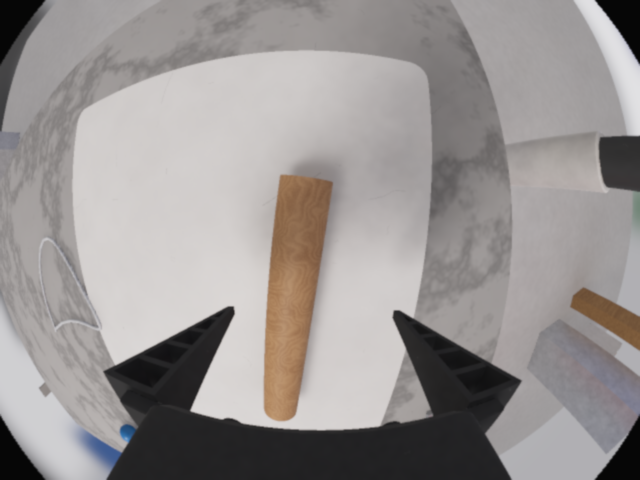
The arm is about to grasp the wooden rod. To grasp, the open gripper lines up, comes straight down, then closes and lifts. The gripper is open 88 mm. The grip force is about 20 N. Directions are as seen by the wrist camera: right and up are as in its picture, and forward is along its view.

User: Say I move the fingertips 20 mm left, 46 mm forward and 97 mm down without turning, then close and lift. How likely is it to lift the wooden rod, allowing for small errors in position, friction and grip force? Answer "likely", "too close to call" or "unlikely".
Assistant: likely
